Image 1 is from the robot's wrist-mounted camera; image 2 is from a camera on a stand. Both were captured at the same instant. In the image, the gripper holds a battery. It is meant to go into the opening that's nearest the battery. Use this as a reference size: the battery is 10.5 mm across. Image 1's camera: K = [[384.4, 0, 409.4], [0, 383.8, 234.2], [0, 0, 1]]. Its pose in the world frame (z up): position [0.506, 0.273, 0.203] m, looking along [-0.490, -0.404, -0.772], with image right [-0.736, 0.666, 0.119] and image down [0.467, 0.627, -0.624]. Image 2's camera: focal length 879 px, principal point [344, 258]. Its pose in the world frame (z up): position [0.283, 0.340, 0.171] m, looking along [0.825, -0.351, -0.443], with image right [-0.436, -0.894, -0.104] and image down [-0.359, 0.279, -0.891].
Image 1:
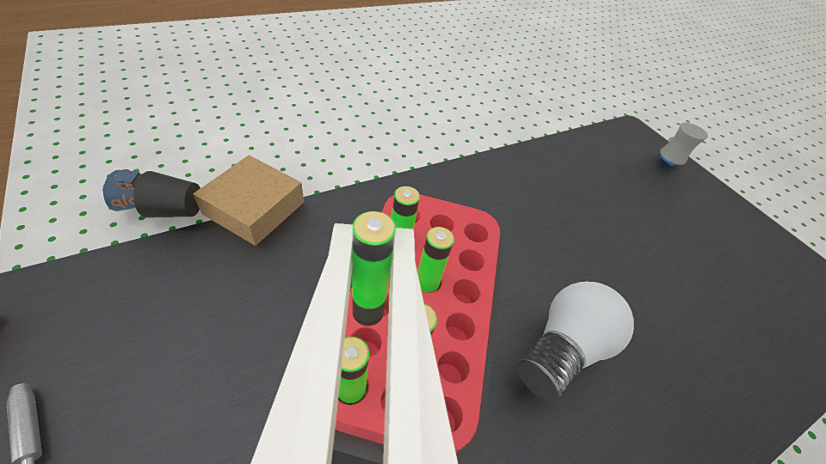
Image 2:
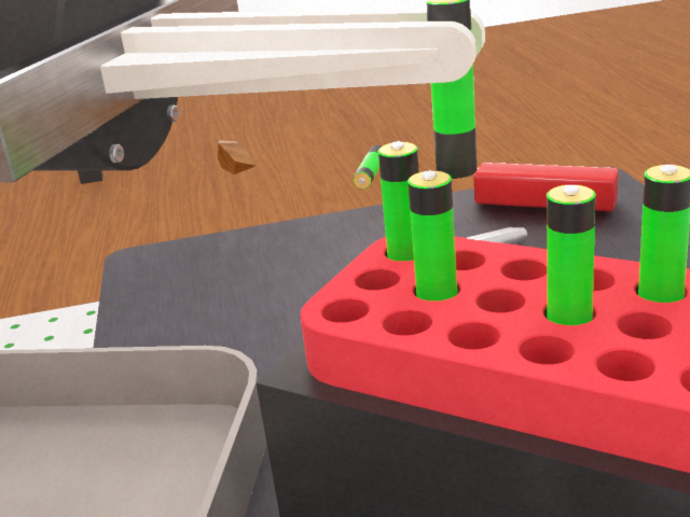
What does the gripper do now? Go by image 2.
It's lined up and straight, so guide it straight in.
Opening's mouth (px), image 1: [366, 341]
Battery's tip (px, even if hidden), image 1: [368, 311]
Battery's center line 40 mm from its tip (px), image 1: [373, 236]
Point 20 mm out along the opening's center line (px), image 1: [367, 317]
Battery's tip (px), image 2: [456, 172]
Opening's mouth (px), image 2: [463, 259]
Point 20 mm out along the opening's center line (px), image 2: [459, 191]
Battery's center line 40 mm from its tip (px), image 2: [448, 15]
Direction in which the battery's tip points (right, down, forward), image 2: [0.10, 0.89, 0.44]
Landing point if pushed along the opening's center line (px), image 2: [461, 259]
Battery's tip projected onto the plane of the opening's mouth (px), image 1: [365, 343]
